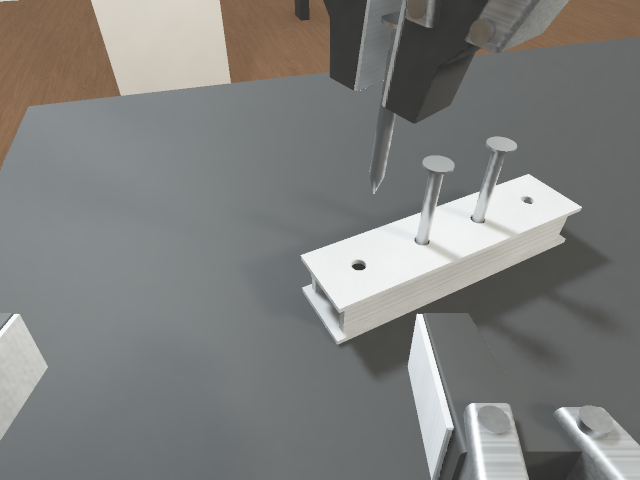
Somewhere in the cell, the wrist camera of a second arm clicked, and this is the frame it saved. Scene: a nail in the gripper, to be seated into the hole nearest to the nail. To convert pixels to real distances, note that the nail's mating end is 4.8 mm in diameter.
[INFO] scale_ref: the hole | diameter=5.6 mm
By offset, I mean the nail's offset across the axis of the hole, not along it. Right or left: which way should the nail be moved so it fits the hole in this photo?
left
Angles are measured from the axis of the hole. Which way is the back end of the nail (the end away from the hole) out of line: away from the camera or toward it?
Toward it
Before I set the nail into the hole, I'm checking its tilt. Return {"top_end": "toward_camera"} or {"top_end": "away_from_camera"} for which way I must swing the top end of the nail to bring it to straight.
{"top_end": "away_from_camera"}
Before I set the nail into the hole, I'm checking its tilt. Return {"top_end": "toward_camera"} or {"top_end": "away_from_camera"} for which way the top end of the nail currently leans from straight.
{"top_end": "toward_camera"}
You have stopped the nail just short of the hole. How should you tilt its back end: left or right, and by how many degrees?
Left, 3°
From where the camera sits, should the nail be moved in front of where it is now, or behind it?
in front
